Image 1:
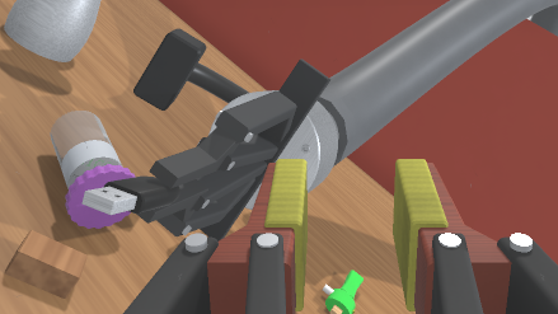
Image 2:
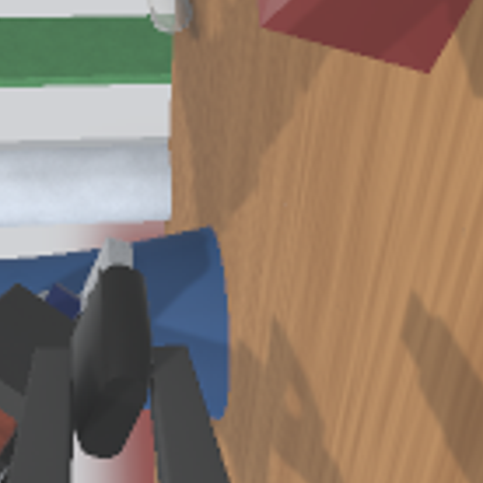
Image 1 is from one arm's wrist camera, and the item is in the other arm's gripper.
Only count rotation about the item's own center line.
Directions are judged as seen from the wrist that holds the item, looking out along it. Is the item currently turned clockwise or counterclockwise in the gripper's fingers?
clockwise
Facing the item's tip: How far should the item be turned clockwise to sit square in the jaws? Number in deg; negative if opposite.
21
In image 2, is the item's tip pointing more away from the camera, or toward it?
away
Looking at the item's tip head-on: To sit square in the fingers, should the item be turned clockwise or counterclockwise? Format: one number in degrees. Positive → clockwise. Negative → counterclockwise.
21
